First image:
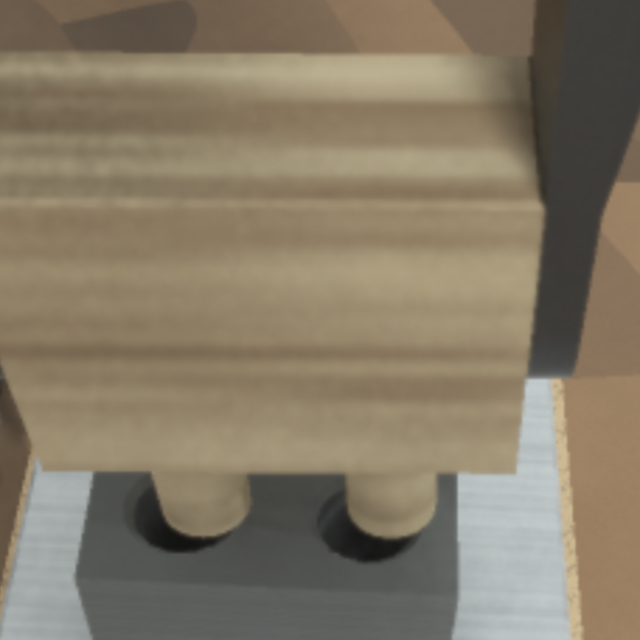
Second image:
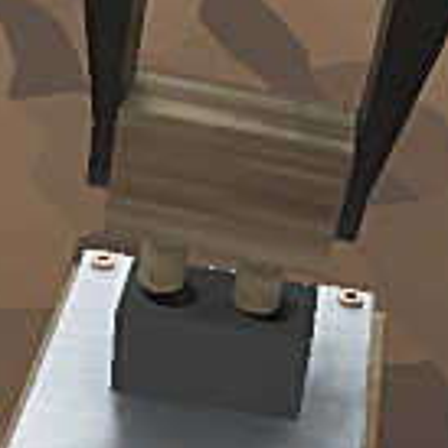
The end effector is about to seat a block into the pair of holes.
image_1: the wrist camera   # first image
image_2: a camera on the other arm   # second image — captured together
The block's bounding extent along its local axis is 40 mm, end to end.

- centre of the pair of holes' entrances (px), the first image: (274, 513)
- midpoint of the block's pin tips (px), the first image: (299, 506)
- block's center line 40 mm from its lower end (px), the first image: (251, 128)
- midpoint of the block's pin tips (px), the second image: (207, 291)
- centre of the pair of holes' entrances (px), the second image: (219, 297)
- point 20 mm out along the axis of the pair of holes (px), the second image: (229, 209)
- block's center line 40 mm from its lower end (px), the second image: (241, 109)
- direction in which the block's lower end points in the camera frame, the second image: [-0.08, 0.76, 0.64]
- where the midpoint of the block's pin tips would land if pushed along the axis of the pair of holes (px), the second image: (206, 295)
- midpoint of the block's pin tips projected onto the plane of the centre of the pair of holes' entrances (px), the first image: (299, 513)
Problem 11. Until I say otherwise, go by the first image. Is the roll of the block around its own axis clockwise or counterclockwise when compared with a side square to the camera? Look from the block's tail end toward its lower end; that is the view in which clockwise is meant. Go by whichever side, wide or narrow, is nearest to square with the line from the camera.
clockwise
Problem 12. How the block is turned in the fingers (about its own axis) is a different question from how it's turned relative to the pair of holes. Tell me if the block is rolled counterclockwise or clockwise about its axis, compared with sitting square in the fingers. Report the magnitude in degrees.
0 degrees
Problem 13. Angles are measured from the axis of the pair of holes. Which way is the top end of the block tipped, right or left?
It's tipped left.
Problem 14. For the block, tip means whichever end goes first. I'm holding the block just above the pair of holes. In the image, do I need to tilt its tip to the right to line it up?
No
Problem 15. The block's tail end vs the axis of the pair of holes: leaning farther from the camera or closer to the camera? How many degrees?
farther, 1 degree
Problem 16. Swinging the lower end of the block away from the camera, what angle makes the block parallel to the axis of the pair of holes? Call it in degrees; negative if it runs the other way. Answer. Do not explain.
1
